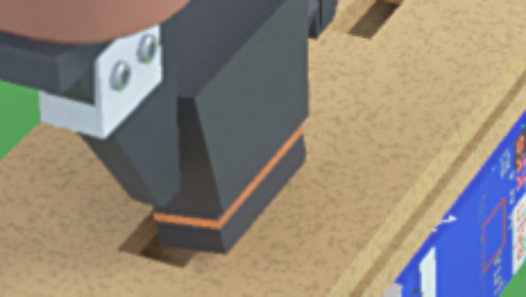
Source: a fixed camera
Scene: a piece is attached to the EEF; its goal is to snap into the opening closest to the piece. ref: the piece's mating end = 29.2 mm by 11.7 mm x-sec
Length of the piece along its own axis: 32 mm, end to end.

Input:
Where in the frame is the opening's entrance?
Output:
(193, 209)
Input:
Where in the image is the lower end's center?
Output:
(236, 204)
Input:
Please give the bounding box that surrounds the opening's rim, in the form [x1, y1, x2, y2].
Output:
[116, 153, 268, 268]
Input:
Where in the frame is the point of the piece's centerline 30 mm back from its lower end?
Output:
(202, 41)
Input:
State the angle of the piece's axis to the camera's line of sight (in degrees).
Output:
60 deg
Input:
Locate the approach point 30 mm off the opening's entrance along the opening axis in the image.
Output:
(184, 51)
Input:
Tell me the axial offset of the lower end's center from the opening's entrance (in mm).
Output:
1.1 mm
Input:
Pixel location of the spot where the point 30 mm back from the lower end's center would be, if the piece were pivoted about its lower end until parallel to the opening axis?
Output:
(228, 45)
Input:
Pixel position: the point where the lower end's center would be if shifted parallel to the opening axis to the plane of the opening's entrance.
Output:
(236, 209)
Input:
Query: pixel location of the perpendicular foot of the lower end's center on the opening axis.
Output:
(193, 204)
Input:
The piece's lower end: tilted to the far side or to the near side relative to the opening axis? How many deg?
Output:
Near side, 4 deg
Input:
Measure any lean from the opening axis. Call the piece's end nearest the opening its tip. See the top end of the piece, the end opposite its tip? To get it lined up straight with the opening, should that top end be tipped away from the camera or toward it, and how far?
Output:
Toward the camera, 4 degrees.
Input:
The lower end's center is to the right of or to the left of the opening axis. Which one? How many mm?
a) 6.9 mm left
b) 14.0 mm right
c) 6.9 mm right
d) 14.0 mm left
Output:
c
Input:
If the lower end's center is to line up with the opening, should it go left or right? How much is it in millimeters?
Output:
Left, 6.9 mm
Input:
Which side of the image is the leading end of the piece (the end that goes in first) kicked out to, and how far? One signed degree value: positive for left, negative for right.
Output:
-8°
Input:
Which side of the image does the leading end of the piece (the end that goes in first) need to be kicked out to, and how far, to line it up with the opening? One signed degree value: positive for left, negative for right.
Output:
8°
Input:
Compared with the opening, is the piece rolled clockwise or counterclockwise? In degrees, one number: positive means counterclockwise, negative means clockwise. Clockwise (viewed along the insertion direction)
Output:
0
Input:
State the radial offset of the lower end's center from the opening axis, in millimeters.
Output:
6.9 mm
